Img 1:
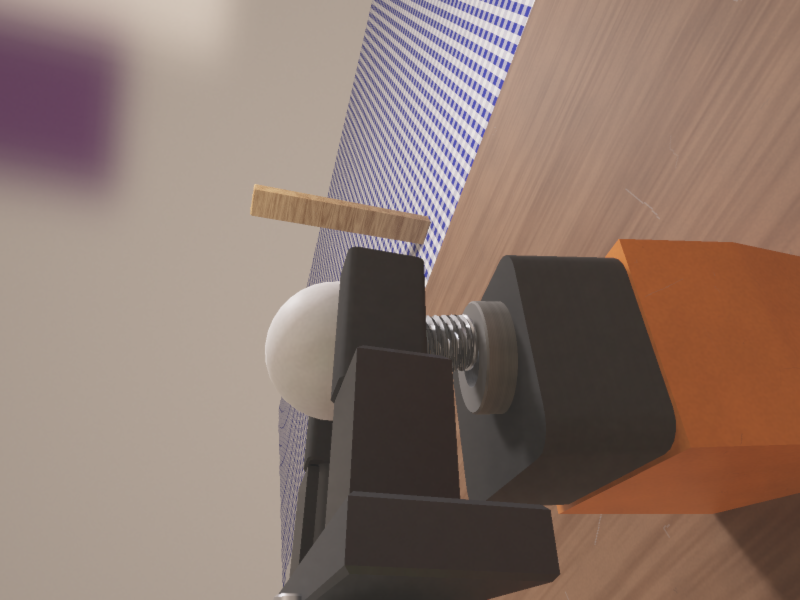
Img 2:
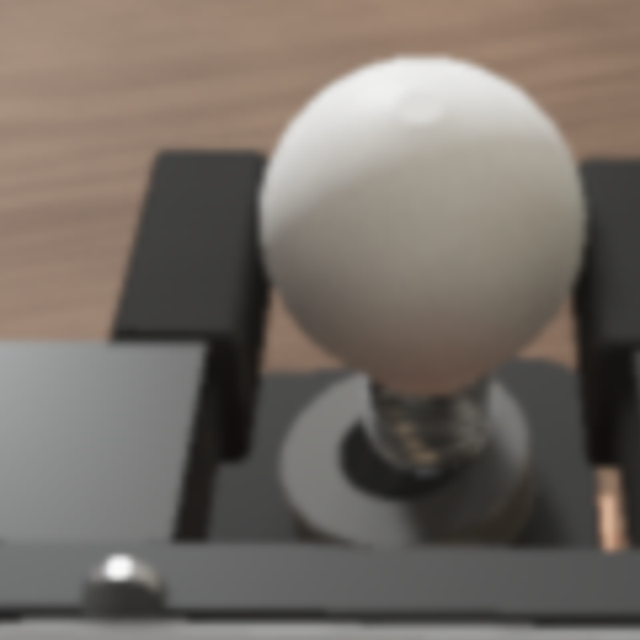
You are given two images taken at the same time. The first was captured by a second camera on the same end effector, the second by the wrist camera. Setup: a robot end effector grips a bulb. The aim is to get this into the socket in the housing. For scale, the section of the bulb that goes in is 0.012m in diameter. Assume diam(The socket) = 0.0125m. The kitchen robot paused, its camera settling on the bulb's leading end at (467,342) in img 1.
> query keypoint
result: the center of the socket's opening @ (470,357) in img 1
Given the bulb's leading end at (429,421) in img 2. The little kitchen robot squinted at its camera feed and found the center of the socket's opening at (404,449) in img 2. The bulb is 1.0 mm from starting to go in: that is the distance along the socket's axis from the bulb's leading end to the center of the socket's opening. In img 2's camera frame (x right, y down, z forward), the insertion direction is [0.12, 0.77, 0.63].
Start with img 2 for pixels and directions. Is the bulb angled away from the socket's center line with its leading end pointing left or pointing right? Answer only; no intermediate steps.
left

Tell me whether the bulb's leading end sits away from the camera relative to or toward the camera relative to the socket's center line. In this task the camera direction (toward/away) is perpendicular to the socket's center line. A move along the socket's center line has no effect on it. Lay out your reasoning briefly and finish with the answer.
Img 2: leading end at (429,421), socket at (404,449)
Img 1: leading end at (467,342), socket at (470,357)
Let g be the gap along the axis, d the offset away from img 2's camera, and s the offset to the right in img 2
s ≈ 2.7 mm
In img 2 it looks 2.0 mm out along the axis: 0.68 g + 0.73 d - 0.01 s = 2.0
In img 1 it looks 0.7 mm out along the axis: 0.96 g + 0.16 d - 0.22 s = 0.7
Solving: g = 1.0 mm, d = 1.8 mm
Final answer: away

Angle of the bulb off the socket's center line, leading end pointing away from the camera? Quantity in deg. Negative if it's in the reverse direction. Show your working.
Leading end at (429,421)
30 mm back along its center line: (422,200)
If it were straight, that would be at (384,171)
The difference has a component of 32.0 px toward the camera
At about 7.68 px/mm, that's 32.0 / 7.68 = 4.2 mm
Its rear end leans asin(4.2 / 30) = 8° that way, so its leading end points away from the camera
Final answer: 8

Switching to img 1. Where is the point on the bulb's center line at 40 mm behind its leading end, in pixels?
(268,354)

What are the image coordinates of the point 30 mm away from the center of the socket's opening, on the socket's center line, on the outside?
(325,357)

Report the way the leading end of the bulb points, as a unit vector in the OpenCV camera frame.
[0.96, -0.03, 0.29]

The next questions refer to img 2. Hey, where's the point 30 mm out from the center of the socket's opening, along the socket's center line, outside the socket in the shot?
(355,200)

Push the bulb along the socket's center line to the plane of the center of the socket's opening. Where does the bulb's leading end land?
(430,429)

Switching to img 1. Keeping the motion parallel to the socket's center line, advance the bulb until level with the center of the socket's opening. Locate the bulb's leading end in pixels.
(471,342)
